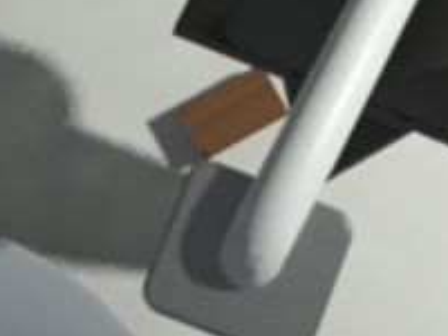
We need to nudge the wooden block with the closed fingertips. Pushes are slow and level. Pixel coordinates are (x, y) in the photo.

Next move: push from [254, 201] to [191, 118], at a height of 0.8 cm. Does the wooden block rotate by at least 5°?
Yes
